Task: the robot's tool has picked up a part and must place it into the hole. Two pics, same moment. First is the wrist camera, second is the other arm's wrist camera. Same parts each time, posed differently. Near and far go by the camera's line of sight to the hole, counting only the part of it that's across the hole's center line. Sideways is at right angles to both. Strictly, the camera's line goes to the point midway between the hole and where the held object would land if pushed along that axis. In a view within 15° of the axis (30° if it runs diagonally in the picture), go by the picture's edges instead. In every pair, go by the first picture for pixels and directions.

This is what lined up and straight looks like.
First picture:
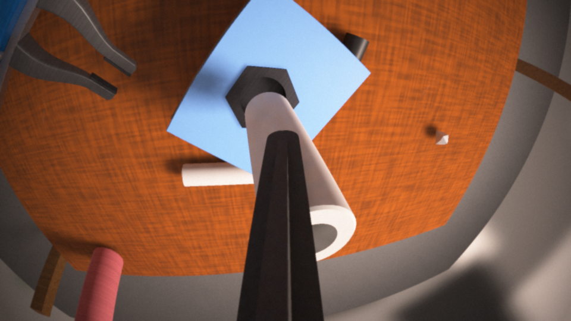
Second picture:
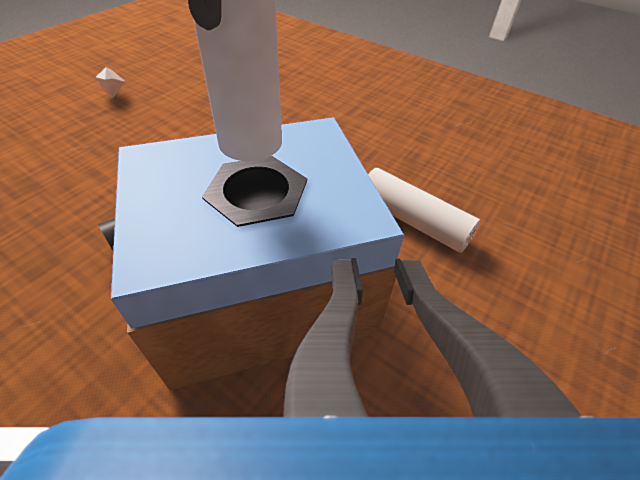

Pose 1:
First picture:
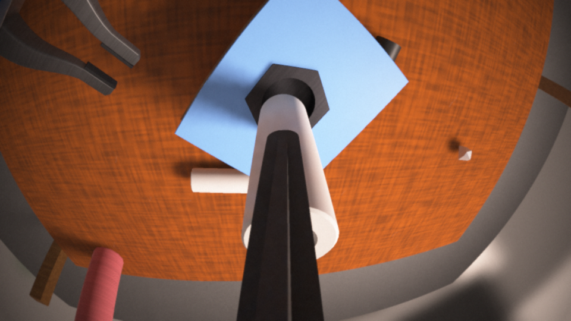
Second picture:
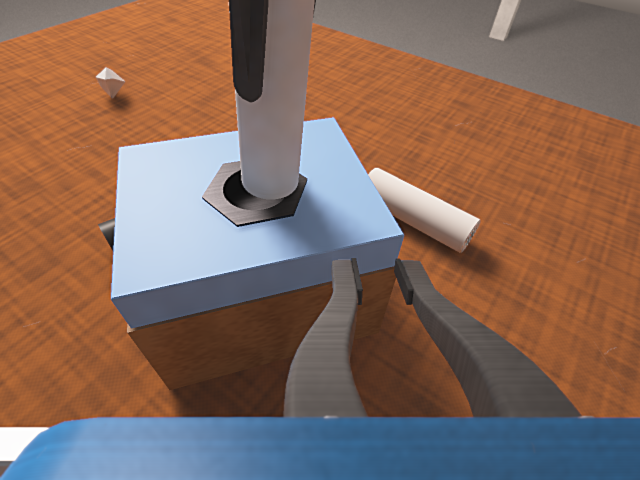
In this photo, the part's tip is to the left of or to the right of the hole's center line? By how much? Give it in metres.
0.0058 m left

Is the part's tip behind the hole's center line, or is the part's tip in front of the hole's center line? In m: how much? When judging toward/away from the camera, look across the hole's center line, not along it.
0.0052 m behind
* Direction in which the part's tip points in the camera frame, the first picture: [-0.03, -0.55, 0.83]

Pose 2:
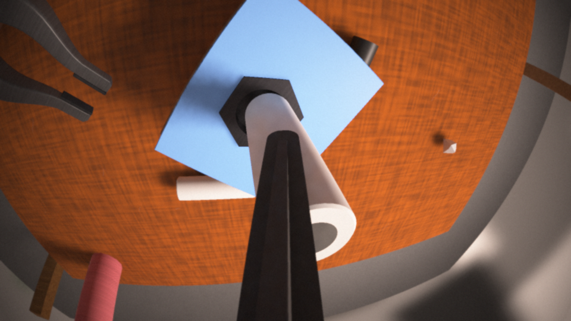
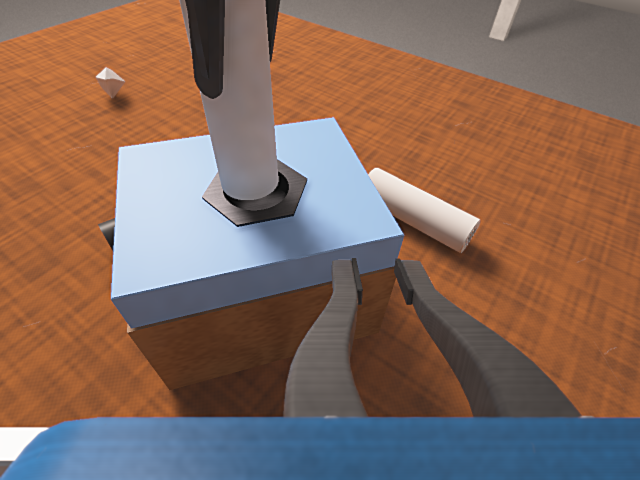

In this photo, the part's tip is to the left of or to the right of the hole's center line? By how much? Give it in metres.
0.0033 m right
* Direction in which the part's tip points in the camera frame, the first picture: [-0.20, -0.55, 0.81]

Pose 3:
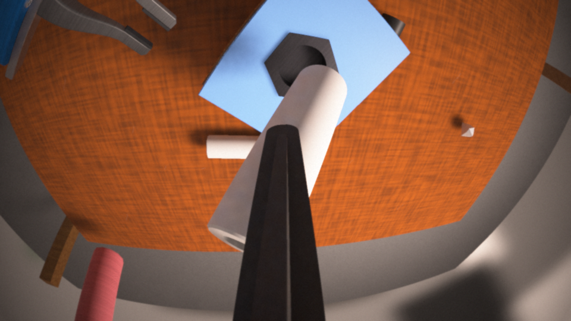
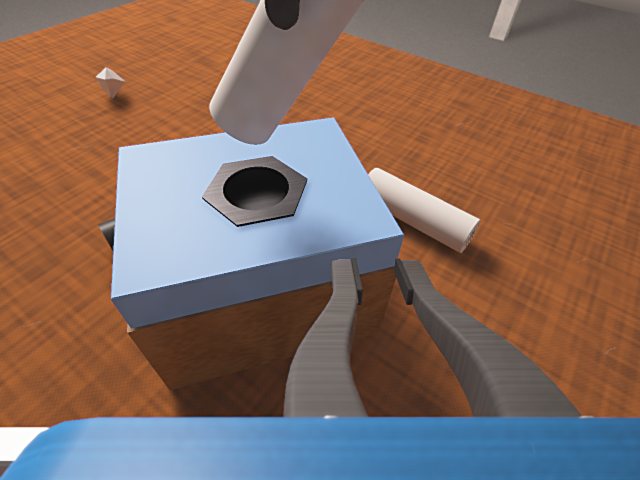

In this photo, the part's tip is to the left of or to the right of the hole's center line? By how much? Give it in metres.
0.0032 m right
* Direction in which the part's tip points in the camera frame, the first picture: [0.37, -0.76, 0.53]

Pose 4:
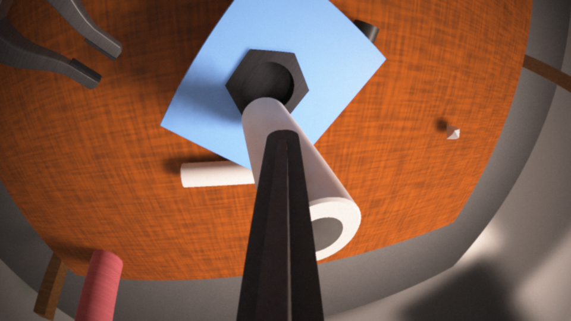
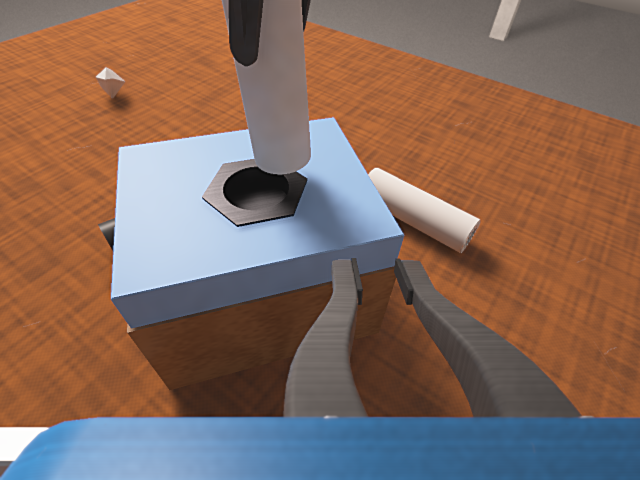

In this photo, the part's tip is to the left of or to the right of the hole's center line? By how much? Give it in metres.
0.0089 m left

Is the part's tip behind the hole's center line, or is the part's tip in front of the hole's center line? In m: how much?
0.0148 m behind
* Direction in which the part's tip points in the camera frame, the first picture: [-0.24, -0.51, 0.82]
